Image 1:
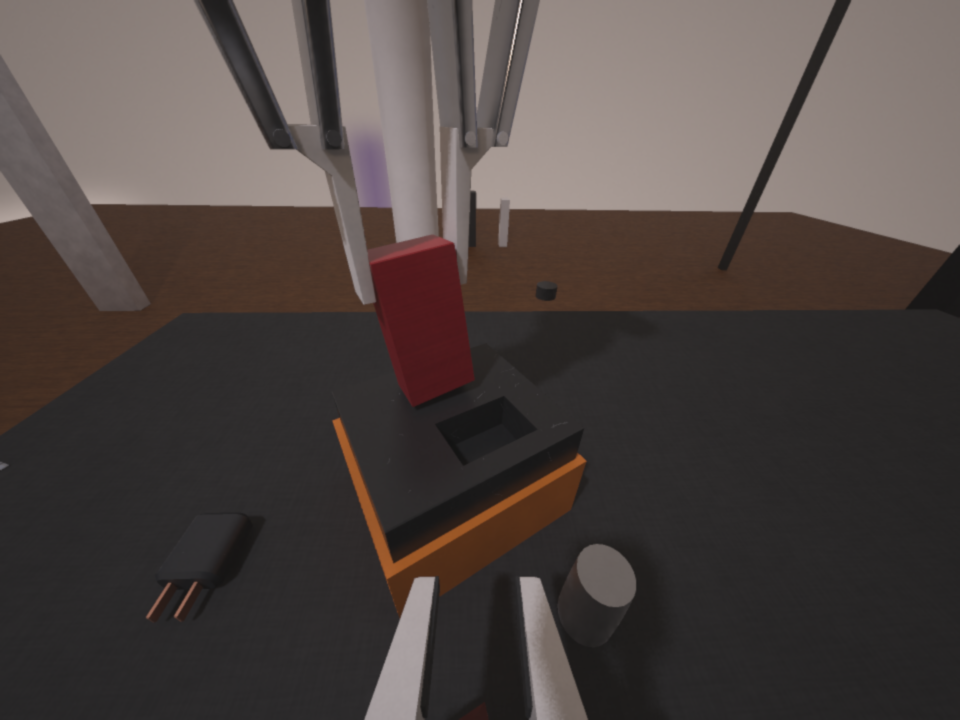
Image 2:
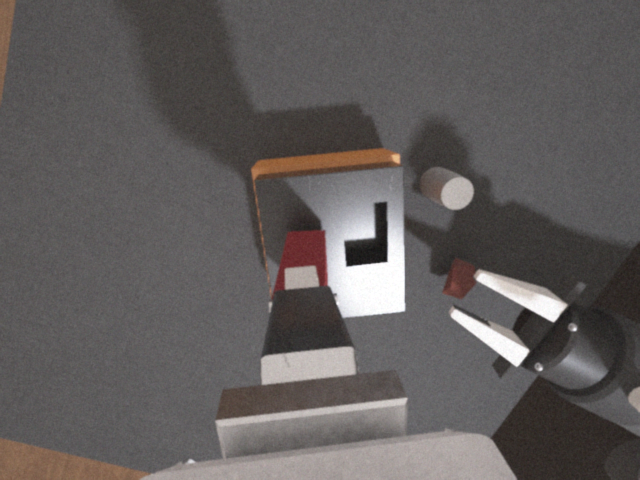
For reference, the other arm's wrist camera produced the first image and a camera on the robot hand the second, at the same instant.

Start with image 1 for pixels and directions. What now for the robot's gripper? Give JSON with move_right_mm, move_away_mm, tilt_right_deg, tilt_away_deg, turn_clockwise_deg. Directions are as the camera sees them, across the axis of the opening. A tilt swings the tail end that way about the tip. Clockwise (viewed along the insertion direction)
{"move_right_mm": 26.9, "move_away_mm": -31.3, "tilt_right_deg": 7, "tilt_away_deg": -2, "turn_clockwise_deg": -2}
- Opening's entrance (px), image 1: (486, 426)
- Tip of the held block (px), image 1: (436, 383)
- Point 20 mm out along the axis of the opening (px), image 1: (487, 397)
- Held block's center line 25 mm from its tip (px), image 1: (428, 346)
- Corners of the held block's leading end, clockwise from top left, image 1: (399, 385), (455, 362), (473, 380), (413, 406)
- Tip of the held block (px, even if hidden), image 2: (308, 256)
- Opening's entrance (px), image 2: (365, 235)
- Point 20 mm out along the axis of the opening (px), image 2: (371, 245)
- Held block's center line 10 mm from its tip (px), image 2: (308, 263)
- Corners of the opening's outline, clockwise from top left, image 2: (341, 206), (387, 201), (388, 262), (345, 267)
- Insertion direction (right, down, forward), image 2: [-0.06, -0.33, 0.94]
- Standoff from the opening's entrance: 4.8 mm
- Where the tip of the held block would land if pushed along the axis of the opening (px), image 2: (308, 253)
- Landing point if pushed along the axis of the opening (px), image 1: (436, 389)
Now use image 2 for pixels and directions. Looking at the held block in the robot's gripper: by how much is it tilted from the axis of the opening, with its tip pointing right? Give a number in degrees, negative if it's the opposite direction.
+6
